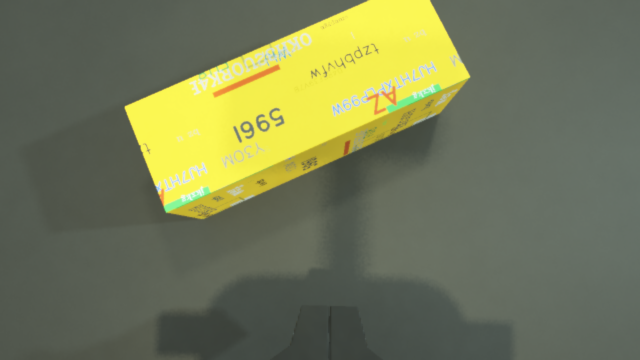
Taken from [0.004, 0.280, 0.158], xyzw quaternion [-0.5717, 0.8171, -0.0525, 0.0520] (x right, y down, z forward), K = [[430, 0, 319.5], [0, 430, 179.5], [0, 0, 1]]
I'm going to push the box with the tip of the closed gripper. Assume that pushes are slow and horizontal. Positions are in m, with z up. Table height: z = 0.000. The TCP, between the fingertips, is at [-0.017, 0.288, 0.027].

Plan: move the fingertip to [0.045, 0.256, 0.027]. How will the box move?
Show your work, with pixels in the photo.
The push goes from [329, 321] to [355, 94].
In the photo, it goes mostly up.
The center of mass is at [300, 110]. Projected to the push's height, it's at [298, 101].
The push's line passes right of the center of mass.
Pushing up, right of the center of mass, turns it counterclockwise.
Answer: It slides, and turns counterclockwise by about 20° (seen from above).
